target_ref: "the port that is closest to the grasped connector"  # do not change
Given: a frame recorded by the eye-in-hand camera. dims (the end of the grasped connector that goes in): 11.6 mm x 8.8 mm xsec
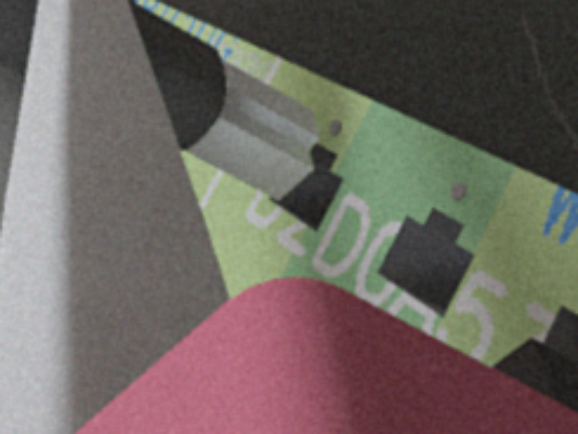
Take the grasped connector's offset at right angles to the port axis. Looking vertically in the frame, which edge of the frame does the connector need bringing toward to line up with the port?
The bottom edge
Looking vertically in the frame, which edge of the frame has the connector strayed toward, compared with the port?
The top edge
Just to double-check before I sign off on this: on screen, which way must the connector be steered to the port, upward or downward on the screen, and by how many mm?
Downward, 3 mm
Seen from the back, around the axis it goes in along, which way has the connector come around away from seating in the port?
Clockwise
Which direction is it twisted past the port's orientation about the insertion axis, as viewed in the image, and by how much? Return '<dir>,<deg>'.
clockwise,32
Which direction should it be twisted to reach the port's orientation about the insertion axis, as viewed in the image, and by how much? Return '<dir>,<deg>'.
counterclockwise,32
